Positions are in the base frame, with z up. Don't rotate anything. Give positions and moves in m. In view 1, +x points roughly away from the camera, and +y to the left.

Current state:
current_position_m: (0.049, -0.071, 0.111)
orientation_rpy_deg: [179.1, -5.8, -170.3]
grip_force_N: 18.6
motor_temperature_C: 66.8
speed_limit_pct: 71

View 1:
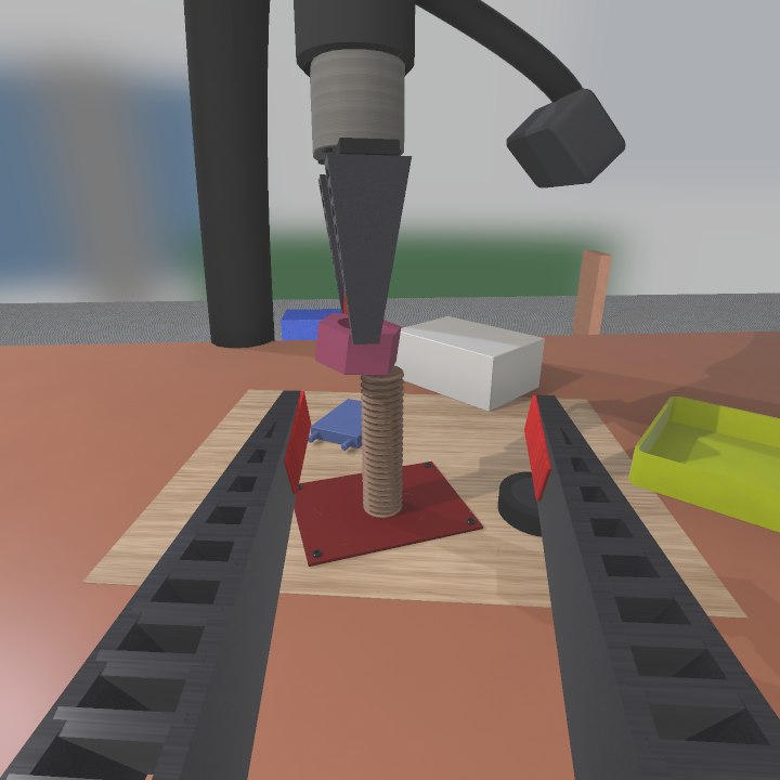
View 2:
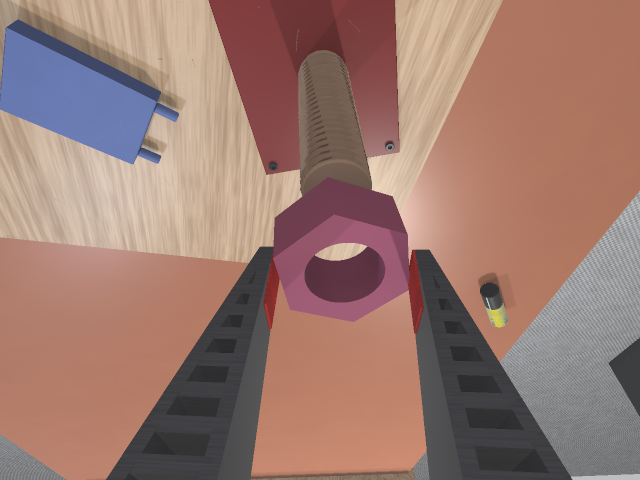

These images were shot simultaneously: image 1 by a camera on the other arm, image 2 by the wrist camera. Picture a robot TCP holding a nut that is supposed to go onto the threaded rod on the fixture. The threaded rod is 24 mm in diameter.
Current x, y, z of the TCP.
(0.049, -0.071, 0.111)
